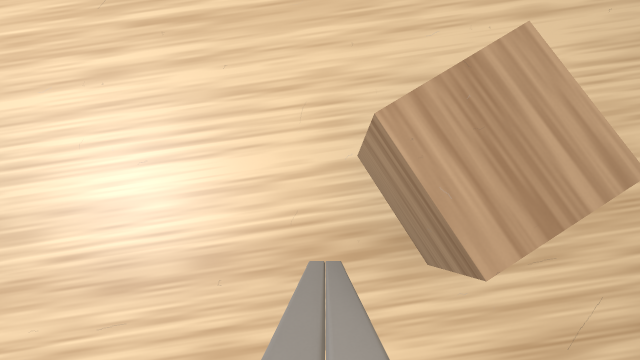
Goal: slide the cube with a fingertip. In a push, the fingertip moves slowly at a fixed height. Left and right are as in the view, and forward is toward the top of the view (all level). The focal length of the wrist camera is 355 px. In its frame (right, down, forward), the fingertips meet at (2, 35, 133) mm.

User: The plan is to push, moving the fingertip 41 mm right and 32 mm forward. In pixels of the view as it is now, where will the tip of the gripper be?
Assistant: (431, 189)

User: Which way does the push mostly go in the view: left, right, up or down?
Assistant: right

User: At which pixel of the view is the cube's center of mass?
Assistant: (469, 163)

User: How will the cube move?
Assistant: It slides along with almost no turn.
